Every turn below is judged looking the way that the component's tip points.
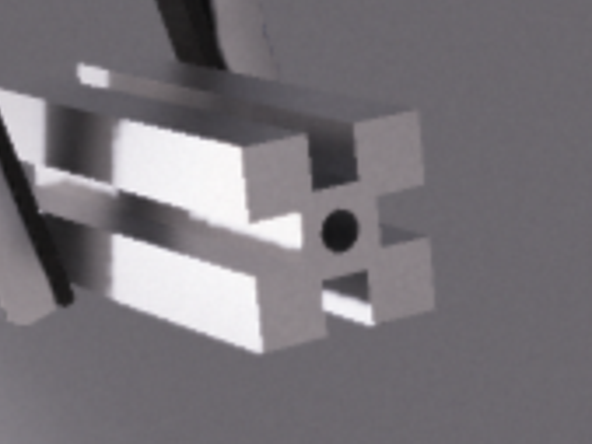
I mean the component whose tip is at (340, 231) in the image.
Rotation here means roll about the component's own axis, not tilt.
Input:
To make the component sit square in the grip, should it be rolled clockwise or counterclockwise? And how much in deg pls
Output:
15.1 degrees clockwise
